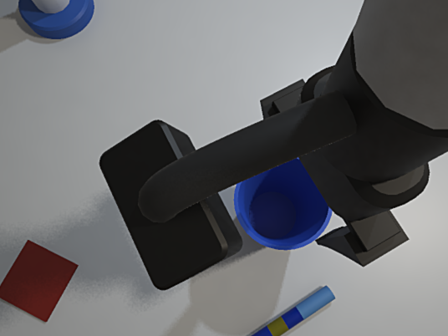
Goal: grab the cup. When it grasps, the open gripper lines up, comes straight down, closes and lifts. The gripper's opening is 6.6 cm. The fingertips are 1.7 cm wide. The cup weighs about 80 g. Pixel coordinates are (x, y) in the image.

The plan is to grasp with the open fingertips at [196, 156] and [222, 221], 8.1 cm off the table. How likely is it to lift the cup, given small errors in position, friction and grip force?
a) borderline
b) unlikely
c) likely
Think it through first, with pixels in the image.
Way in: clear.
Between the pads: nothing. They close 0.4 cm to the side of it.
Answer: b
